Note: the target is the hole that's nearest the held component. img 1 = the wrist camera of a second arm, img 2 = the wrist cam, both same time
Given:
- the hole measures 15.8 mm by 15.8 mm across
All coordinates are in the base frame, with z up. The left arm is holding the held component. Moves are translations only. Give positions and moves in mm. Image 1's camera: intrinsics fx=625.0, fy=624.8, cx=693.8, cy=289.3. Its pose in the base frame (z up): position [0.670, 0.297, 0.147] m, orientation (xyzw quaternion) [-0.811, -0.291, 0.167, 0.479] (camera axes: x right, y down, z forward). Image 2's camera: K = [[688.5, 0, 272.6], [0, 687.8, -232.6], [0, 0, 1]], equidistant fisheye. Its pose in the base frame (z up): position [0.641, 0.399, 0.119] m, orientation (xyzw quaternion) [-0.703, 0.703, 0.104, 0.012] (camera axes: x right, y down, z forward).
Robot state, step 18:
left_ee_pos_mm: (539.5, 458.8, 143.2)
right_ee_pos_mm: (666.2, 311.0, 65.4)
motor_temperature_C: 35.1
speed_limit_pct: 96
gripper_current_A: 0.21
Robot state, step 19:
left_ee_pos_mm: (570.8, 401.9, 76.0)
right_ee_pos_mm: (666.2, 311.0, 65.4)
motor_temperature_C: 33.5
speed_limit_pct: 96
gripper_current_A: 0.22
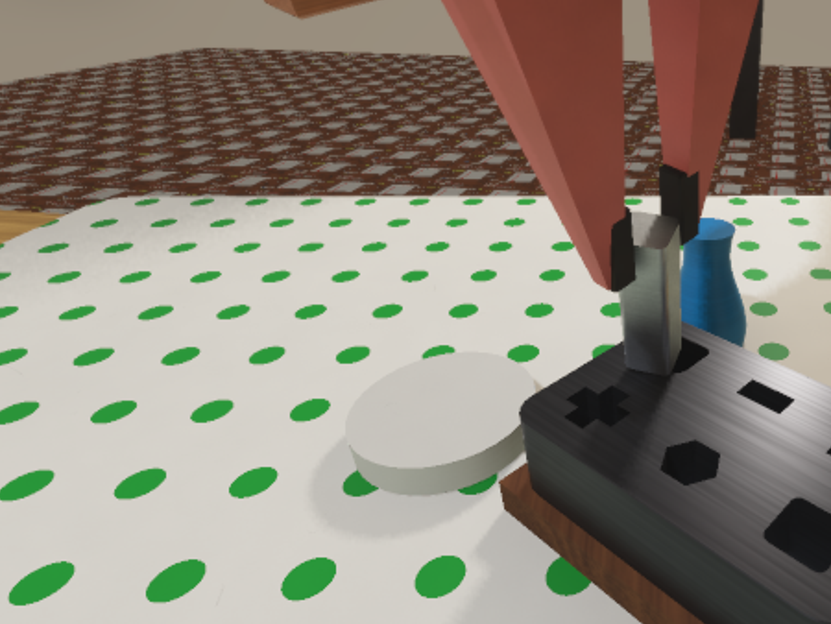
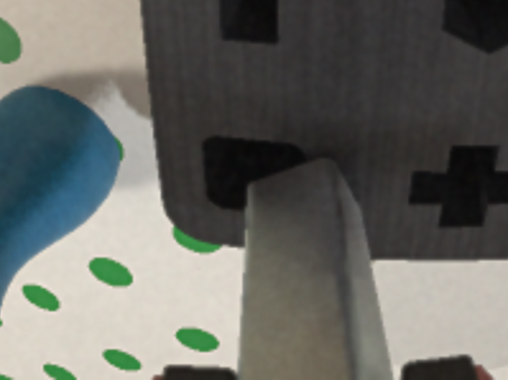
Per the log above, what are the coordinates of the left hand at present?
(570.8, 401.9, 76.0)
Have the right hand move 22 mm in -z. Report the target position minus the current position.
(0.0, 0.0, -22.0)
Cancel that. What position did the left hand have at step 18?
(539.5, 458.8, 143.2)
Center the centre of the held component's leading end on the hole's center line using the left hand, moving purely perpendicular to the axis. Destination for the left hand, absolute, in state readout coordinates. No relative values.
(572.4, 410.2, 76.0)
